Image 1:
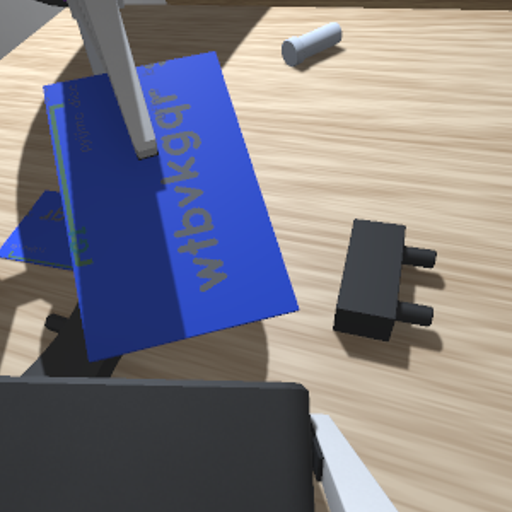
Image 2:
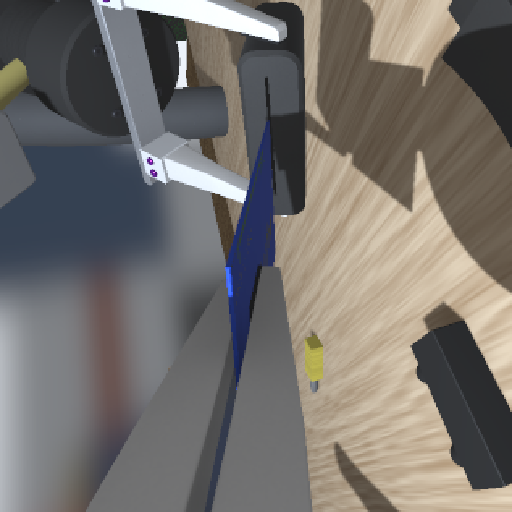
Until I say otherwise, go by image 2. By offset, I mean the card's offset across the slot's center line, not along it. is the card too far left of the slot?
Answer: no

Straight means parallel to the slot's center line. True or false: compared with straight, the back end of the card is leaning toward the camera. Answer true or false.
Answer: true

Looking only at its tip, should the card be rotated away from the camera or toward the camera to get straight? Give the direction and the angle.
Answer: Toward the camera, 15°

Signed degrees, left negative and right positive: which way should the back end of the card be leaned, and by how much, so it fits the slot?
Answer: +2°

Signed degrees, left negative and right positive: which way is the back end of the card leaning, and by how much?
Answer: -2°

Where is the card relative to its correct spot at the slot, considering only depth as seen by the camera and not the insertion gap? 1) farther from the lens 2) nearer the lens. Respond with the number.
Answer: 1

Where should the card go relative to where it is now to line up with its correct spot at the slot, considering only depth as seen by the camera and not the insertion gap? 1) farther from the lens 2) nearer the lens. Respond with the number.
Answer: 2
